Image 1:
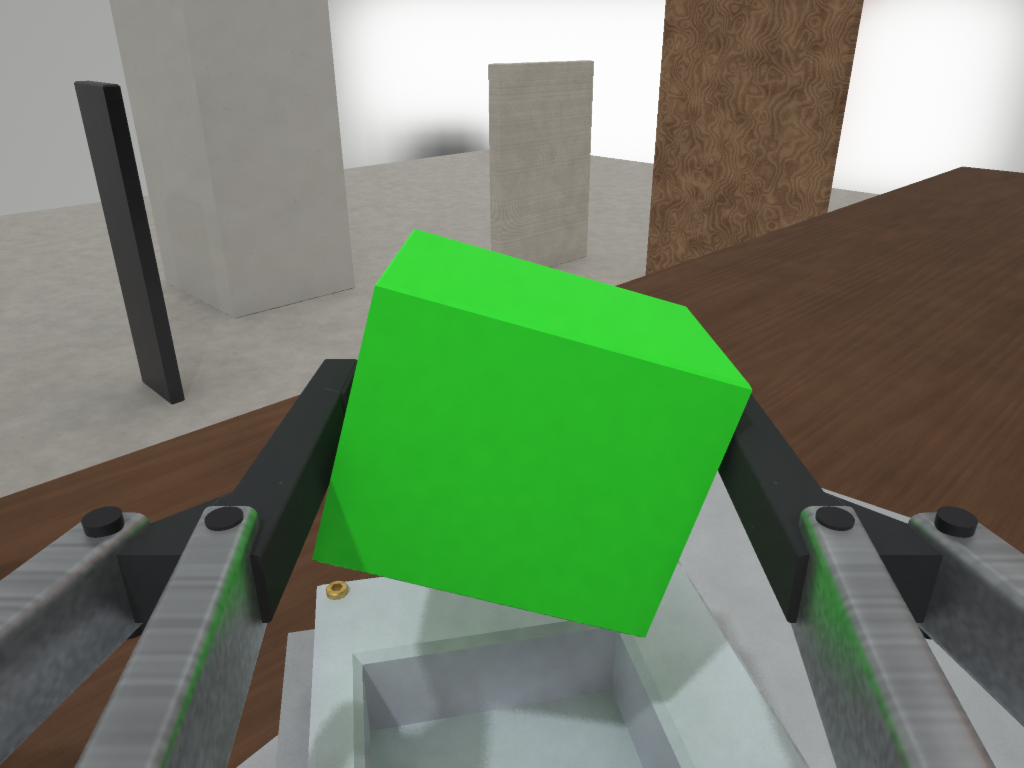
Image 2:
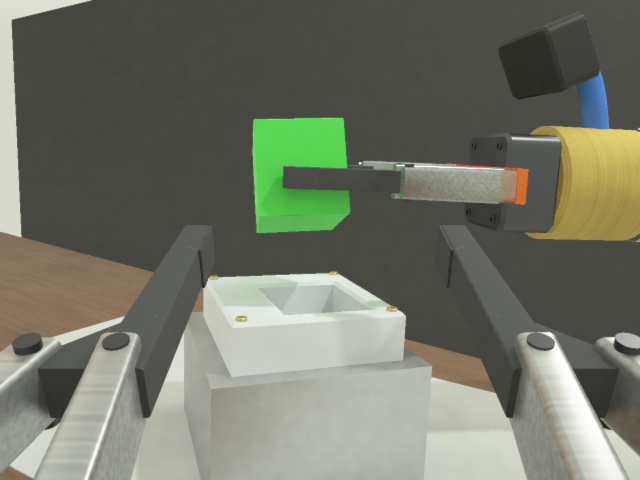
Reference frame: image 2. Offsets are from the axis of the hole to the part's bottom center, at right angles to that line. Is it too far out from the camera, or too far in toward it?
Too far in toward the camera, 6 mm.
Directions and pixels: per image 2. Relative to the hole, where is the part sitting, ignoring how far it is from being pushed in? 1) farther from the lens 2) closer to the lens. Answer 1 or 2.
2
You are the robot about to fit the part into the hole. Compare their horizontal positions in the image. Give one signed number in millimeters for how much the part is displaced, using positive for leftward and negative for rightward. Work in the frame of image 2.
+9 mm
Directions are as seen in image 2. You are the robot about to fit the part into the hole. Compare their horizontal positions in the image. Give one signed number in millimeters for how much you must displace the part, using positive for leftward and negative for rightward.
-9 mm
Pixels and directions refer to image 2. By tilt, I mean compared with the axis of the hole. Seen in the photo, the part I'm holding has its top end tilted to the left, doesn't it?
Yes
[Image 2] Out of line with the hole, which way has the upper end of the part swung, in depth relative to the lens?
Away from the lens
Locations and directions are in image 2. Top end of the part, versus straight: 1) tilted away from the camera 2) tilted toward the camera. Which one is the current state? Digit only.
1
